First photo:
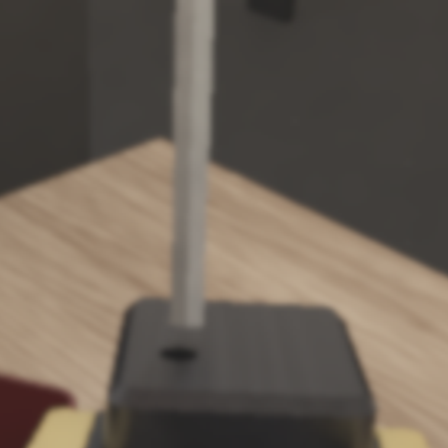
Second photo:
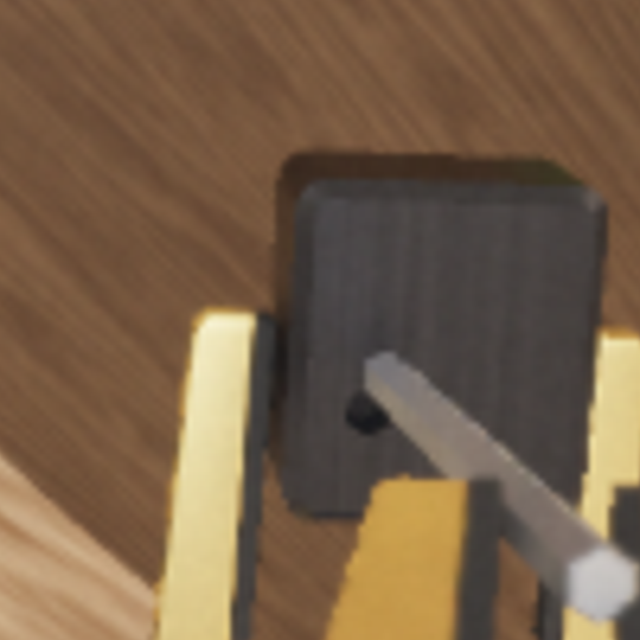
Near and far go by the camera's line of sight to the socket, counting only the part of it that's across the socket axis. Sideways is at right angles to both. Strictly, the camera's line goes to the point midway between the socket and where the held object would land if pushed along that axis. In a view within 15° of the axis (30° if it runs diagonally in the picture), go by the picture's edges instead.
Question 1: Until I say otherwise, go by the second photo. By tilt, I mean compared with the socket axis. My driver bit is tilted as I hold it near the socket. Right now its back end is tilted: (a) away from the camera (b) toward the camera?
b
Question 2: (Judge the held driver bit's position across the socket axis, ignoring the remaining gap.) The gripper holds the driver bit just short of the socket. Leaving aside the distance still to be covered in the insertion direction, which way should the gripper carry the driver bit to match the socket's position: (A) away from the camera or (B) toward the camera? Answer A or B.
A
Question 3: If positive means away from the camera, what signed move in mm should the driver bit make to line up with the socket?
+3.0 mm
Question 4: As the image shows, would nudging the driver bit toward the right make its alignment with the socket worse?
Yes
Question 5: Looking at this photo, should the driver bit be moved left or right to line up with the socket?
It should be moved left.
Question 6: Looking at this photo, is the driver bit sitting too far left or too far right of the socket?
It's sitting too far right.
